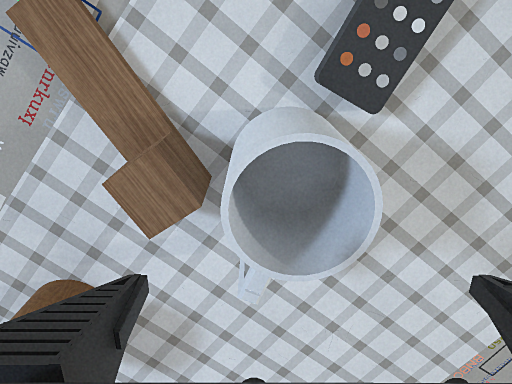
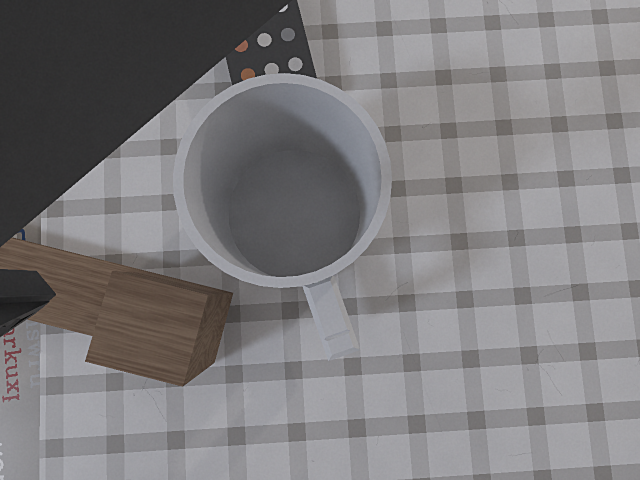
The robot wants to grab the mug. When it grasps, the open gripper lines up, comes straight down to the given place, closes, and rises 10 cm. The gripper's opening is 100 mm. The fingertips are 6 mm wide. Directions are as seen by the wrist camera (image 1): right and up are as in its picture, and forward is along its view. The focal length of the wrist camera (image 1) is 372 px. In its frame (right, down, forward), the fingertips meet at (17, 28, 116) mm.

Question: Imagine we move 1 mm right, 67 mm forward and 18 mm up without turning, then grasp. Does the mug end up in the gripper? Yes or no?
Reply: Yes

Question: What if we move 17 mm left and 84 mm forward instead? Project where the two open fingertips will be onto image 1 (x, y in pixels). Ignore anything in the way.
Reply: (162, 244) and (347, 244)

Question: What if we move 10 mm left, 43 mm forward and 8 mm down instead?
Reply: (155, 277) and (388, 278)
